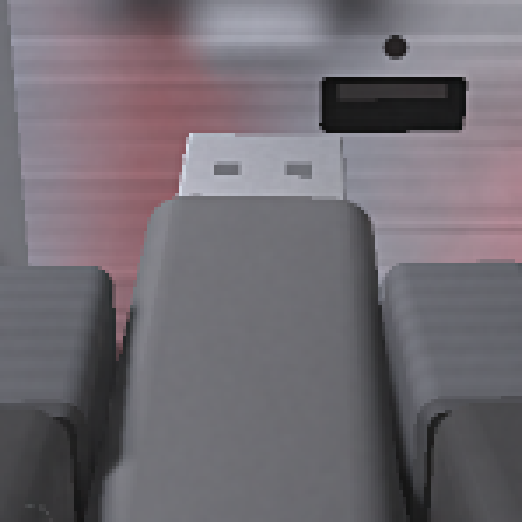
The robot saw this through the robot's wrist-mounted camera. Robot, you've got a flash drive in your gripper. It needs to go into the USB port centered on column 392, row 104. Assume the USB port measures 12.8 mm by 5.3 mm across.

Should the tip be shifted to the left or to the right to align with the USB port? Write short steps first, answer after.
Tip at (265, 158), USB port at (392, 104)
Gap along the axis ≈ 11.6 mm
Pushed straight in, it lands at (263, 101)
Its miss has a component of 127.1 px to the left
Scale that way ≈ 11.46 px/mm
Offset = 127.1 / 11.46 = 11.1 mm
=> right
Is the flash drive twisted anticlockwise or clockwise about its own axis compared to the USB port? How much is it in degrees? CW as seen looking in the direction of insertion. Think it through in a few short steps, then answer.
Across its tip, its midline runs from (188, 157) to (342, 159)
Matched to the USB port, that would run from (188, 157) to (342, 159)
So it's rolled about 0°
=> 0°
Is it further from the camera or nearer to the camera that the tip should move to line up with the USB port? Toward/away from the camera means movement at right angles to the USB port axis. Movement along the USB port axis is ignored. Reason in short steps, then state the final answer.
Tip at (265, 158), USB port at (392, 104)
Gap along the axis ≈ 11.6 mm
Pushed straight in, it lands at (263, 101)
Its miss has a component of 23.0 px nearer to the camera
Scale that way ≈ 10.56 px/mm
Offset = 23.0 / 10.56 = 2.2 mm
=> further
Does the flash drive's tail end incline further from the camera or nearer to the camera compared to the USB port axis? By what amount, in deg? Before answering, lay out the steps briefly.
If it were straight, the flash drive would be seen about 25° from end-on
It's seen about 29° from end-on
Its tail end leans 29 - 25 = 4° further from the camera, so its tip points nearer to the camera
=> further, 4°
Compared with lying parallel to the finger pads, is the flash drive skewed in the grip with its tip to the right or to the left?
right
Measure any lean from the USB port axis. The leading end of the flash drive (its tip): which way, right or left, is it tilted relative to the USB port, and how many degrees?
Right, 3°
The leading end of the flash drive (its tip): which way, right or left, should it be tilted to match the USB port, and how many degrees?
Left, 3°
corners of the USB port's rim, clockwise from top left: (320, 76), (467, 76), (464, 132), (319, 132)
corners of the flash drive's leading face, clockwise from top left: (188, 131), (342, 133), (341, 184), (189, 182)
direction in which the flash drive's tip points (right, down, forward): [0.04, -0.42, 0.91]
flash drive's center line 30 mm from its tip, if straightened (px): (271, 390)
